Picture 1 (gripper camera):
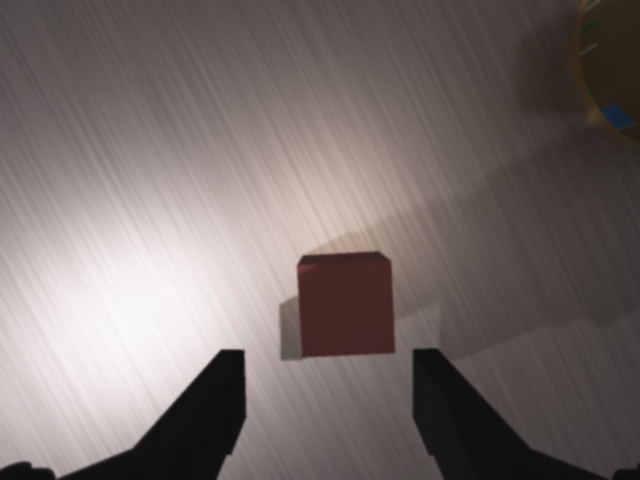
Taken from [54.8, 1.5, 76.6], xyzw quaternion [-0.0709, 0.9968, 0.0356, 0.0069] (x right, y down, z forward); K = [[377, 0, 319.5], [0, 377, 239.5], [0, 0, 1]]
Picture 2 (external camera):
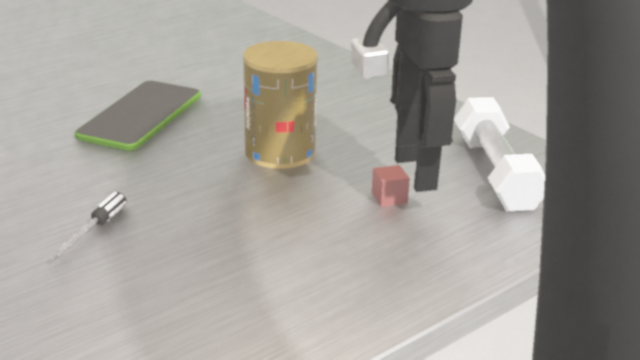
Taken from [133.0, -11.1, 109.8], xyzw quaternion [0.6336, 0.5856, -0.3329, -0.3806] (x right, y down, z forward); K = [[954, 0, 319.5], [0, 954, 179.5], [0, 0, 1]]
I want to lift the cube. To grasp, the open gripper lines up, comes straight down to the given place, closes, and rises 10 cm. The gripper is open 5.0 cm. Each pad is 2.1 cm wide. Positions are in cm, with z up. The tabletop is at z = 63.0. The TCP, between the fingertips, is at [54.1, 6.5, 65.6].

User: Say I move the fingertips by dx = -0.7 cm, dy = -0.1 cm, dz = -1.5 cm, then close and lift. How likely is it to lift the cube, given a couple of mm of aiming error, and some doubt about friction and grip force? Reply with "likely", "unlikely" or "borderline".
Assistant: borderline

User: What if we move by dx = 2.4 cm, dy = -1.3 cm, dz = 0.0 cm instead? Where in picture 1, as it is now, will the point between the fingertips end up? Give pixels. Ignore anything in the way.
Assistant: [253, 330]

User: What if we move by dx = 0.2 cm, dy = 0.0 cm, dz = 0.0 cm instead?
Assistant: [323, 382]
